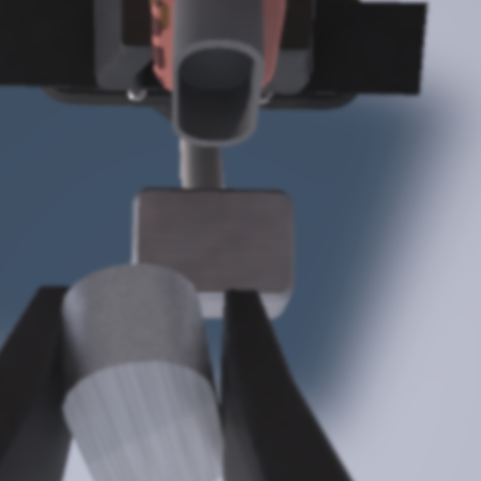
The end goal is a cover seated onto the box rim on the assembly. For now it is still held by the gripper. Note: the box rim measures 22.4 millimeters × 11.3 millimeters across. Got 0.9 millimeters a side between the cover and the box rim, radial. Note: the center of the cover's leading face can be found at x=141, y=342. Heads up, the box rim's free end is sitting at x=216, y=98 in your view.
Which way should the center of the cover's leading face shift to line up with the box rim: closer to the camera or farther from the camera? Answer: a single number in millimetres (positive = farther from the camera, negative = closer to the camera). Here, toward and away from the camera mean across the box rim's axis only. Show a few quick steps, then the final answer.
Leading end at x=141, y=342, box rim at x=216, y=98
Gap along the axis ≈ 32.5 mm
Pushed straight on, it lands at x=149, y=108
Its miss has a component of 12.2 px farther from the camera
Scale that way ≈ 4.62 px/mm
Offset = 12.2 / 4.62 = 2.6 mm
Answer: -2.6
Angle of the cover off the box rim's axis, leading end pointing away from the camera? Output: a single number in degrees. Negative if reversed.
21
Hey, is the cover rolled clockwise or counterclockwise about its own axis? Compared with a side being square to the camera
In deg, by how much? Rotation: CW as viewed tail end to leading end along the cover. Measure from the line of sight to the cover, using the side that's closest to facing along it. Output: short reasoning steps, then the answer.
Across its leading end, its midline runs from x=76, y=354 to x=206, y=331
Square to the camera, that would run from x=75, y=349 to x=206, y=336
So it's rolled about 7° counterclockwise
Answer: counterclockwise, 7°
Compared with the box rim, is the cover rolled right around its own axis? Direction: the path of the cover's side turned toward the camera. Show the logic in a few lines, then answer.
Across its leading end, its midline runs from x=76, y=354 to x=206, y=331
Matched to the box rim, that would run from x=75, y=348 to x=206, y=337
So it's rolled about 8° left
Answer: no
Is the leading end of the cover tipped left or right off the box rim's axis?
left
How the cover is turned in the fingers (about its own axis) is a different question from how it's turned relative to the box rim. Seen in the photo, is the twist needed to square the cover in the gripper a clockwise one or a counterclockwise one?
It's a clockwise twist.
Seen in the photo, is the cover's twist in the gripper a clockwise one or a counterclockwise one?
It's a counterclockwise twist.
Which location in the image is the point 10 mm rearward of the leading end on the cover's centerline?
x=147, y=410
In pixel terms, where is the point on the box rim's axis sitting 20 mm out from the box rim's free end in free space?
x=215, y=239
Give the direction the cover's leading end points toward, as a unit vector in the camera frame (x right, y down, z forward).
[-0.11, -0.77, 0.63]
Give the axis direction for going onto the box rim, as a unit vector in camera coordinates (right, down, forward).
[0.01, -0.95, 0.32]
